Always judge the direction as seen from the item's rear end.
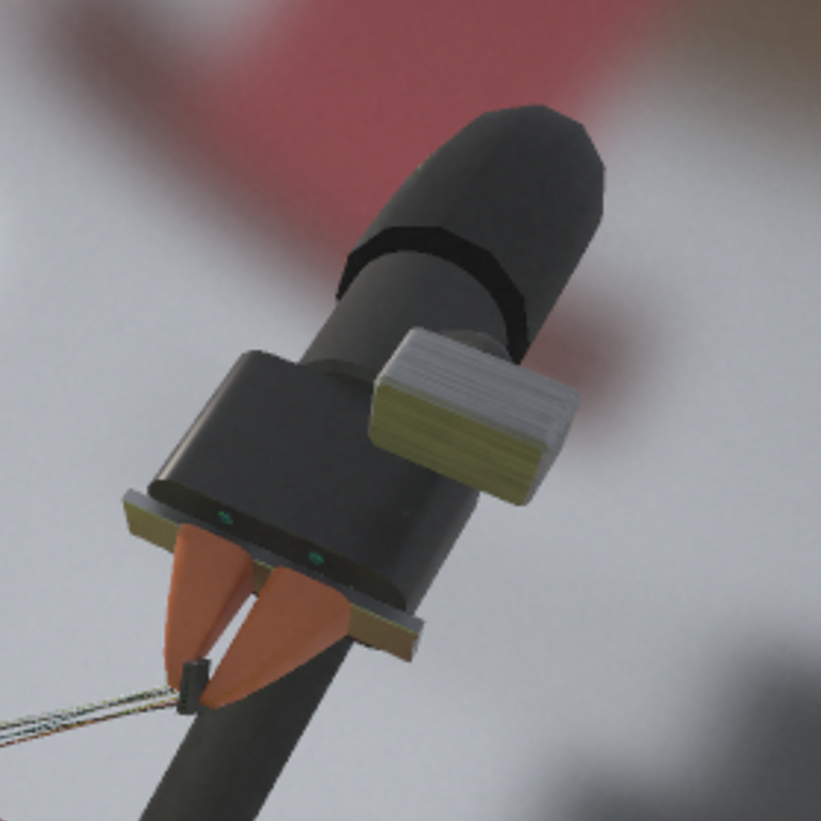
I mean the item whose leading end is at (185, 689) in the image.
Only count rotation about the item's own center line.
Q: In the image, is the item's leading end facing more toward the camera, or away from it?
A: Toward
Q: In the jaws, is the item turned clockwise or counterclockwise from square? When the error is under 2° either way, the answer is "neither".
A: Clockwise
